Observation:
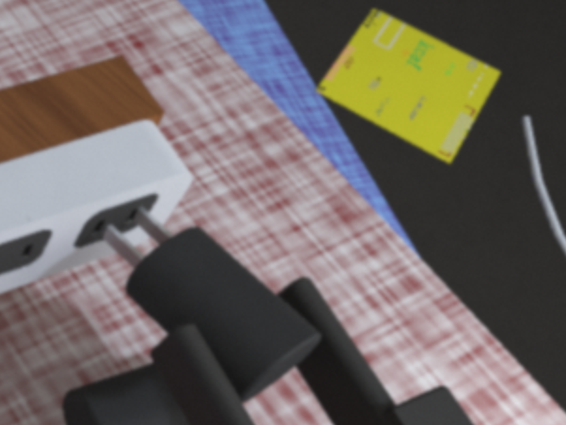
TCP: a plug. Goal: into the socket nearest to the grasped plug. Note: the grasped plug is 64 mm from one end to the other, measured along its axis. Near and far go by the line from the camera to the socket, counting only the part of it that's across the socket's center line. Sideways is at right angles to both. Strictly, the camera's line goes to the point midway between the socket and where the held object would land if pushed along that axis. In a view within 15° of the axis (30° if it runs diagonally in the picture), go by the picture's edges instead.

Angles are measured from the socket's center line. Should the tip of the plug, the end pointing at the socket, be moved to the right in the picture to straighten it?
Yes

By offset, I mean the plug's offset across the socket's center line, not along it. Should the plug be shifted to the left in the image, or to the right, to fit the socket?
It should be shifted to the left.

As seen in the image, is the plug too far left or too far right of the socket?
Too far right

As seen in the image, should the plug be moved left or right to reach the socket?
Left
